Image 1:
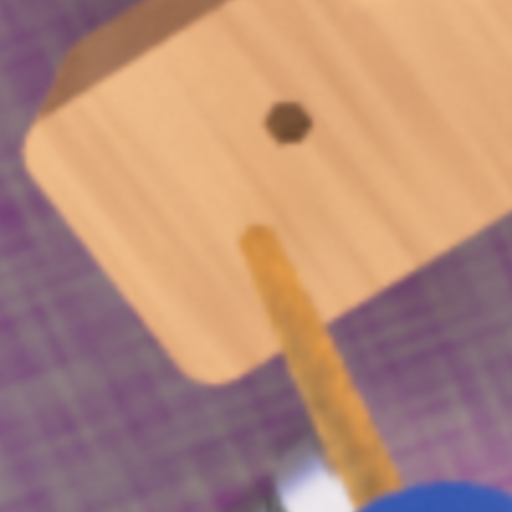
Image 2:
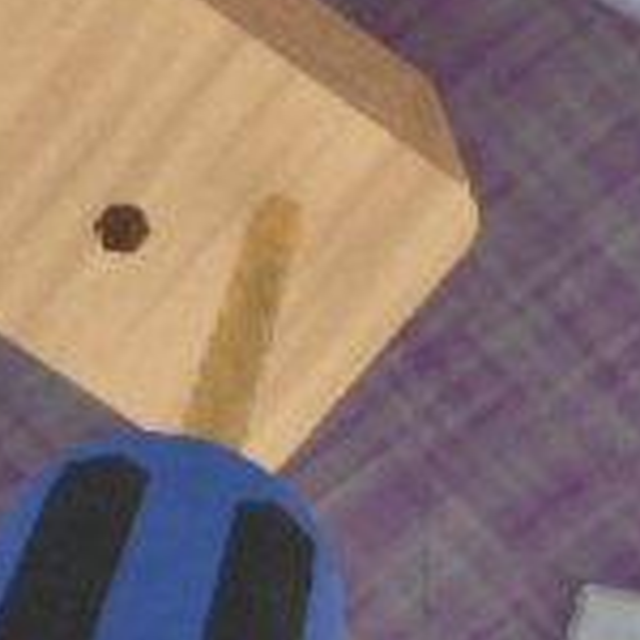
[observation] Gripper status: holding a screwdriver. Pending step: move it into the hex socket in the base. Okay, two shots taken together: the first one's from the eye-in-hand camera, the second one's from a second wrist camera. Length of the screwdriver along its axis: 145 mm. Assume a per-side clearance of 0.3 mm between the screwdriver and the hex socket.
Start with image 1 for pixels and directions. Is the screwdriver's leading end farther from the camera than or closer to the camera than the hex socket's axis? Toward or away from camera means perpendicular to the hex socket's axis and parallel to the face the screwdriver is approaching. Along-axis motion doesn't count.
Farther
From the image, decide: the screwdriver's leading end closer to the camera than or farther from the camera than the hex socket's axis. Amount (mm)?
Farther, 11.7 mm
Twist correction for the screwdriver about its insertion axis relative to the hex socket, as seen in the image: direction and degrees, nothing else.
counterclockwise 16°
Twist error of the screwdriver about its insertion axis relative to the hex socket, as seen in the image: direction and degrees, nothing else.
clockwise 16°
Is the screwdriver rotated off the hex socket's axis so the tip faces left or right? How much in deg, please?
Left, 11°
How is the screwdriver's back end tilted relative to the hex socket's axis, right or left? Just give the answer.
Right
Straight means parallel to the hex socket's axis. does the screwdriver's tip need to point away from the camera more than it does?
no
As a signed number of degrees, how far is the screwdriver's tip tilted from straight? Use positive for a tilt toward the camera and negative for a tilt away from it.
-9°
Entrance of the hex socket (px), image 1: x=288, y=123
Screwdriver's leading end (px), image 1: x=257, y=243
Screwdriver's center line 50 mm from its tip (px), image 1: x=346, y=430
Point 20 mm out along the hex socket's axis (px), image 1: x=268, y=206
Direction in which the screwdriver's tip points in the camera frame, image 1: [-0.26, -0.24, 0.94]
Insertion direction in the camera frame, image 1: [-0.03, -0.34, 0.94]
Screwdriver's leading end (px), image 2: x=278, y=218
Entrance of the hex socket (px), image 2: x=122, y=228
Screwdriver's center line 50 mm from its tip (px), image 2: x=219, y=409
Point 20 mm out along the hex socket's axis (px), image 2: x=137, y=347
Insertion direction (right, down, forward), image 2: [-0.03, -0.34, 0.94]
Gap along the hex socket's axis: 0.5 mm
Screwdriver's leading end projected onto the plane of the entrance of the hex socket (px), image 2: x=278, y=215
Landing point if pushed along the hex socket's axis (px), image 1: x=258, y=240
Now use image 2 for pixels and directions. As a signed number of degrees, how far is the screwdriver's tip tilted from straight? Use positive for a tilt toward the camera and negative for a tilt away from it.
-12°
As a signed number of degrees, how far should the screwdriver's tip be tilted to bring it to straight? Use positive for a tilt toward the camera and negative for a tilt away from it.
+12°
